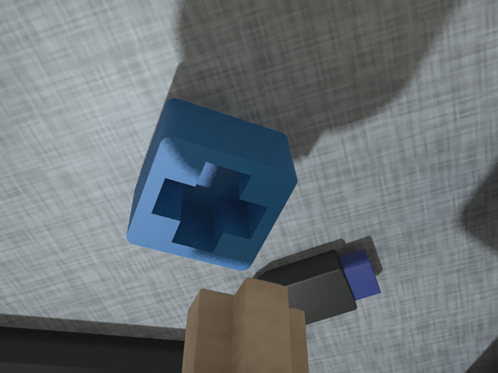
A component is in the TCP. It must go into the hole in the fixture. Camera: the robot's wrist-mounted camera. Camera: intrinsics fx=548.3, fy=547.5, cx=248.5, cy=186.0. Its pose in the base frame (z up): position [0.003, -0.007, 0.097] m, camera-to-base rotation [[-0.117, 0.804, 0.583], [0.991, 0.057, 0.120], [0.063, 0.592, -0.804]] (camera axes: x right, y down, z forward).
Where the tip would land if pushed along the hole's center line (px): (240, 239)
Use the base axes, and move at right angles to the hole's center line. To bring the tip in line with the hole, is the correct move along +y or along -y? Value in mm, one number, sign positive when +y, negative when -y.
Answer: -8.7
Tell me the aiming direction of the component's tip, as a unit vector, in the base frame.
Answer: [-0.17, 0.05, -0.98]
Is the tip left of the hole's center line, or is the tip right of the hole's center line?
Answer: Right
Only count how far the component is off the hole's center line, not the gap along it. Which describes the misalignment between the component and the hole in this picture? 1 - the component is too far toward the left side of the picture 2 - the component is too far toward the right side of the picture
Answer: 2
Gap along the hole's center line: 22.7 mm
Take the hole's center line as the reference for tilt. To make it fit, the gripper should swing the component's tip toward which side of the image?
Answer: Left
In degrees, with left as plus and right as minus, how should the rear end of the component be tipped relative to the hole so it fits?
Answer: -4°
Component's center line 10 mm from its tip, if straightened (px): (248, 343)
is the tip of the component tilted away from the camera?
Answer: no
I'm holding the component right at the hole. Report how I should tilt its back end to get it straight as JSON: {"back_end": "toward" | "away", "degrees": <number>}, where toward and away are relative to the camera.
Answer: {"back_end": "toward", "degrees": 10}
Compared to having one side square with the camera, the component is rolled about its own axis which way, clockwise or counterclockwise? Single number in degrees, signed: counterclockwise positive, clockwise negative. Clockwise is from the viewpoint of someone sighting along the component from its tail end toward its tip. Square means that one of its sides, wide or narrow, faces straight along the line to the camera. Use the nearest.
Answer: -21
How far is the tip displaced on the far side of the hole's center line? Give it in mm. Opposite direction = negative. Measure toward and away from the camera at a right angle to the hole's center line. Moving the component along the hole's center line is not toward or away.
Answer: 10.2
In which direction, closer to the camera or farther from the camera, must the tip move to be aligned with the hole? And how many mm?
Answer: Closer, 10.2 mm
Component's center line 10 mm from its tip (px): (245, 348)
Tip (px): (246, 307)
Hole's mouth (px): (209, 210)
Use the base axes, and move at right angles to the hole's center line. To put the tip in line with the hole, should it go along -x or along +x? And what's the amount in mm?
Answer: -x, 9.2 mm
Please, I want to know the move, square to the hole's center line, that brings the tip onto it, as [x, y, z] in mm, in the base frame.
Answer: [-9.2, -8.7, 0.0]
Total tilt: 10°
